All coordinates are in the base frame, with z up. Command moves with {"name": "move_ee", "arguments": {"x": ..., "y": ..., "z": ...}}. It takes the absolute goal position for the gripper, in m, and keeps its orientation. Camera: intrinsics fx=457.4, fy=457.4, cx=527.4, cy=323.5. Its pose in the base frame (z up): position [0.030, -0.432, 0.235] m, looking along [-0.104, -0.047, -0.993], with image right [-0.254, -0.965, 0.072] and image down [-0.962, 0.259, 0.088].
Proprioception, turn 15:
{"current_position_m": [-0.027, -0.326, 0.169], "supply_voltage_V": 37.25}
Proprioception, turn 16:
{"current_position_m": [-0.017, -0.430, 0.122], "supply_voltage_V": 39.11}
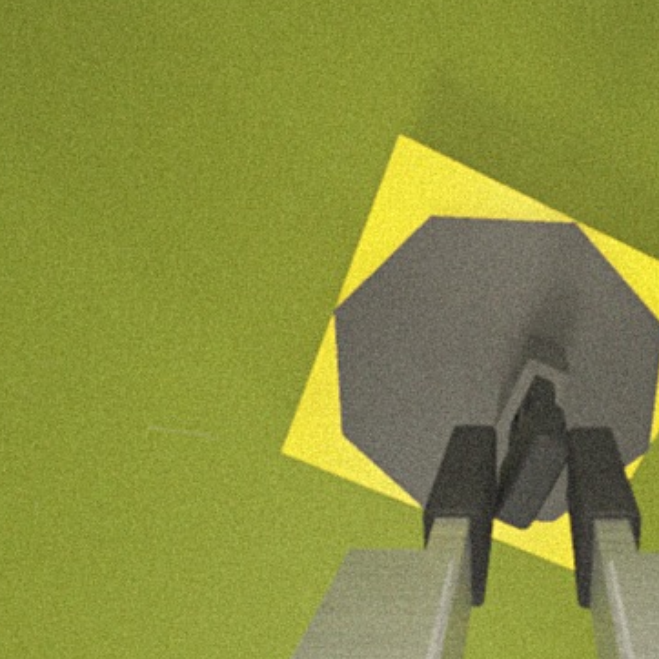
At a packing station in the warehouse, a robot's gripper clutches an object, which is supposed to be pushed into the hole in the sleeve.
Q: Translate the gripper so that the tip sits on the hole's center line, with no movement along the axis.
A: {"name": "move_ee", "arguments": {"x": -0.026, "y": -0.428, "z": 0.120}}
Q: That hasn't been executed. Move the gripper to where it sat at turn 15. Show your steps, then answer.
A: Now at [-0.017, -0.430, 0.122]
Move by [-0.010, 0.104, 0.047]
x: -0.017 - 0.010 = -0.027
y: -0.430 + 0.104 = -0.326
z: 0.122 + 0.047 = 0.169
Final answer: {"name": "move_ee", "arguments": {"x": -0.027, "y": -0.326, "z": 0.169}}
